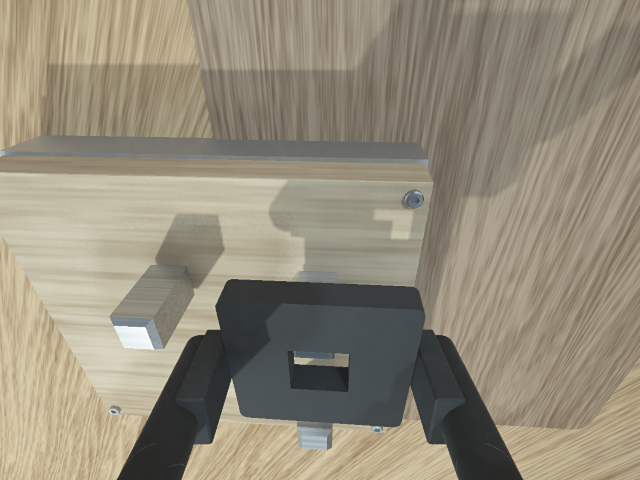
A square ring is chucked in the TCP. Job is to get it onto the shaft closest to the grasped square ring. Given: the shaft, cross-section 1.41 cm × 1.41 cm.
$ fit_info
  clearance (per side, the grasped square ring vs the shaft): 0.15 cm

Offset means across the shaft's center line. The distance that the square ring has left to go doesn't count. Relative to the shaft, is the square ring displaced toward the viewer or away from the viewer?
Toward the viewer

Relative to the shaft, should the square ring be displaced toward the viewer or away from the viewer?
Away from the viewer

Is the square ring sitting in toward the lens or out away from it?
in

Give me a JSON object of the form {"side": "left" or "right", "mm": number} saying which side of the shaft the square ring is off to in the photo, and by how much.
{"side": "right", "mm": 3}
